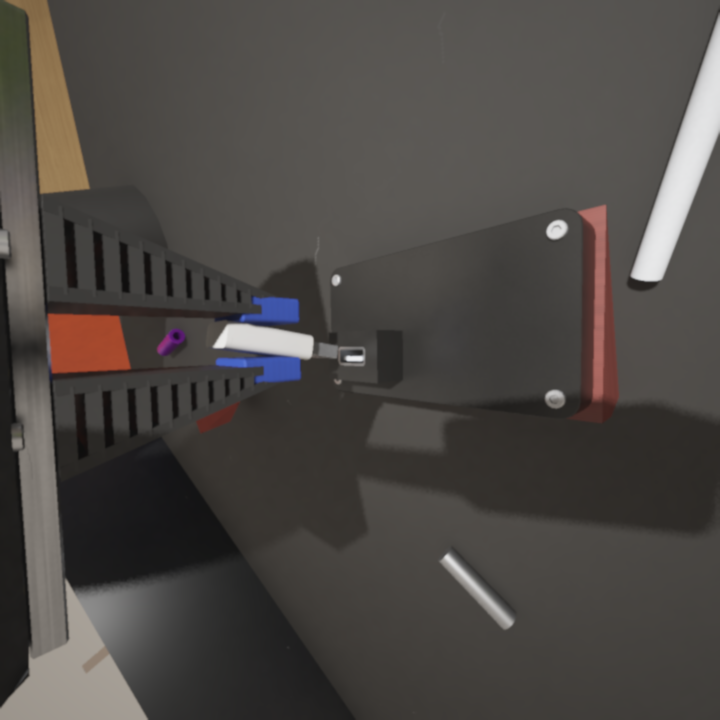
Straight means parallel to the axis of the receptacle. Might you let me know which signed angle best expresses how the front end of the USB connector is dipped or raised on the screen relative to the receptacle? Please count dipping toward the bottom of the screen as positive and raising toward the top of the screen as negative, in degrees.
+9°

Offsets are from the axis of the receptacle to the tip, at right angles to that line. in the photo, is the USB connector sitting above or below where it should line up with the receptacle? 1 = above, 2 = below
1

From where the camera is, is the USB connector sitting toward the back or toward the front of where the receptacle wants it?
back

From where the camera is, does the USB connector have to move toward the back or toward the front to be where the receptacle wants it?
front

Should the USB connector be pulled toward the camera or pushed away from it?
pulled
